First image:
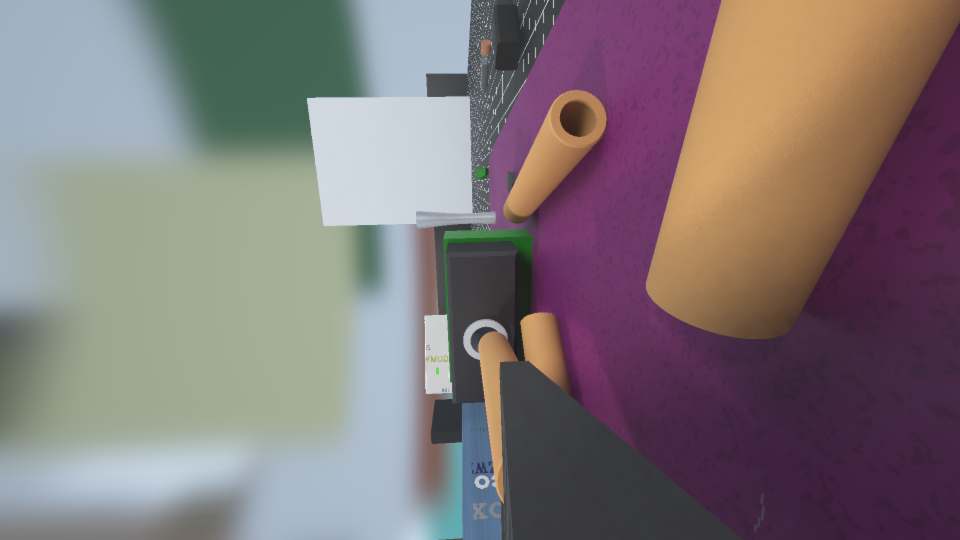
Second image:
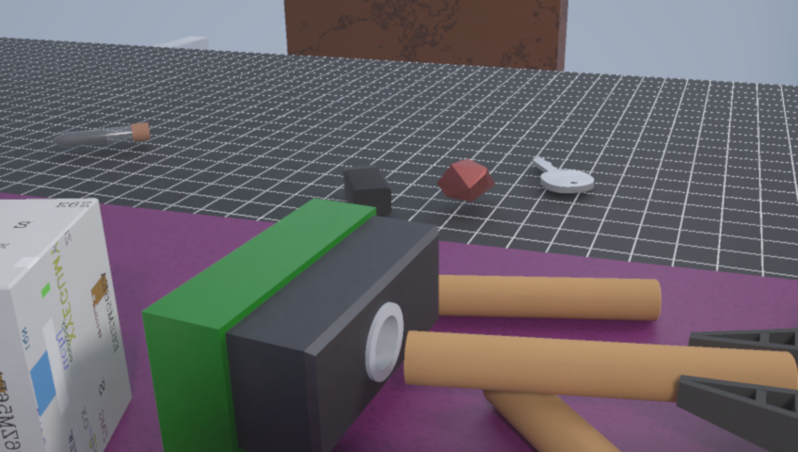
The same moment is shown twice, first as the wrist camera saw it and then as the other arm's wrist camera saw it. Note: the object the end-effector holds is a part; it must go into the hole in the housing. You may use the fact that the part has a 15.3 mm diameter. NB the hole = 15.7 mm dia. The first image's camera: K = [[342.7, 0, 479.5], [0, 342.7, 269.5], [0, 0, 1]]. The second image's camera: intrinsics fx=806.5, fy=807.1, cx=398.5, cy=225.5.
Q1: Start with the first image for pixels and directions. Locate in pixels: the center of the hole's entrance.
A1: (485, 340)
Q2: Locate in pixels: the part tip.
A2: (493, 346)
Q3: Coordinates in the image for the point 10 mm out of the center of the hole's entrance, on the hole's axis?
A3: (487, 350)
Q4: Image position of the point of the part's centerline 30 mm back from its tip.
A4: (499, 365)
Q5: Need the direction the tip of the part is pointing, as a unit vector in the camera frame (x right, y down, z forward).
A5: [-0.04, -0.03, 1.00]
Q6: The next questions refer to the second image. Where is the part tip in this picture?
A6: (408, 357)
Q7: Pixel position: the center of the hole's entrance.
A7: (387, 342)
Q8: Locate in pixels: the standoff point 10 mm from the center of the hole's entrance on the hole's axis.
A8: (419, 349)
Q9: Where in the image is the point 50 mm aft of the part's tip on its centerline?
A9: (586, 368)
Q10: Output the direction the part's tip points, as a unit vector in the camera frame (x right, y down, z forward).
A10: [-0.99, -0.03, 0.16]
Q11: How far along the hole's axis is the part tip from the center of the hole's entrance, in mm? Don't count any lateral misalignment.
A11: 6.6 mm
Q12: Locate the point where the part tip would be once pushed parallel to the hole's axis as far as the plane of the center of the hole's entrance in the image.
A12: (387, 352)
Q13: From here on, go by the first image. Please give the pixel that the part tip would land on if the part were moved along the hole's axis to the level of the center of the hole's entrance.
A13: (492, 340)
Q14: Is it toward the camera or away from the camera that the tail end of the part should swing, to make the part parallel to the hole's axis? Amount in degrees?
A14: Away, 15 degrees
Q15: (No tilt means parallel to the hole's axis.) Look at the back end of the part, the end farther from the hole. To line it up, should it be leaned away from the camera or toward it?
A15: Away
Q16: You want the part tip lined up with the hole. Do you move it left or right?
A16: Left
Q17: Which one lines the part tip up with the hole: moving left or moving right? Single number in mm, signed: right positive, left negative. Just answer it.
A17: -3.5
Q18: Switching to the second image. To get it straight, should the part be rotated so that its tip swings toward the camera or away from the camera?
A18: Away from the camera
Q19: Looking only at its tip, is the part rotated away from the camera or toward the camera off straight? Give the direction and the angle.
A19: Toward the camera, 12°
